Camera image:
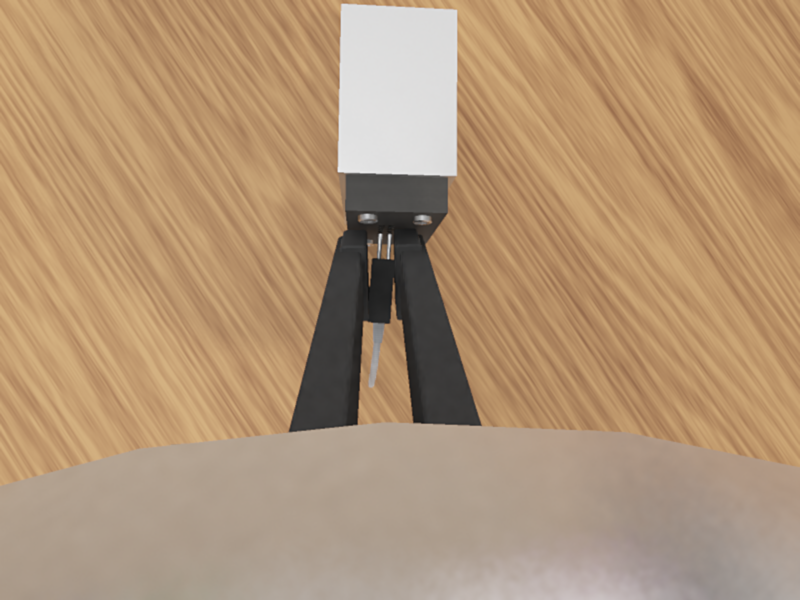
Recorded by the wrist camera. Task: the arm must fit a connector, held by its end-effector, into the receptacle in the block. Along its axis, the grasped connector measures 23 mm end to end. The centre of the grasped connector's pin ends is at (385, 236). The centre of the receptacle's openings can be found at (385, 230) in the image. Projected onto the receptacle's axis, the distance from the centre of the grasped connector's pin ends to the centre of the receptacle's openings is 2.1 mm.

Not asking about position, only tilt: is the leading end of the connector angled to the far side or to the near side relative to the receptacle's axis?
Near side
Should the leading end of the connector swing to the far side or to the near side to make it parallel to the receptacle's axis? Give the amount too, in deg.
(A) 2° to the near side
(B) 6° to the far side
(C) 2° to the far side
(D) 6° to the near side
B
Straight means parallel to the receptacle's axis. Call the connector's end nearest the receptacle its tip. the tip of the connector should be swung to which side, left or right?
left
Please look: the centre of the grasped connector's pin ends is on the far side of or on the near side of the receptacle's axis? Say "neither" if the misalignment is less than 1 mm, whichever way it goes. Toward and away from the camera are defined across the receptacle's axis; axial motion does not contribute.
Near side
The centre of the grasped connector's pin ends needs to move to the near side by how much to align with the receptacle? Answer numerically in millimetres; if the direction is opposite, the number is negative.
-3
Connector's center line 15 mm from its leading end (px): (381, 290)
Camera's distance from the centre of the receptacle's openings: 15.3 cm
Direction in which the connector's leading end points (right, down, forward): [0.07, -1.00, -0.03]
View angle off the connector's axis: 85°
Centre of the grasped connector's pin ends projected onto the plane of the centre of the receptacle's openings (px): (385, 228)
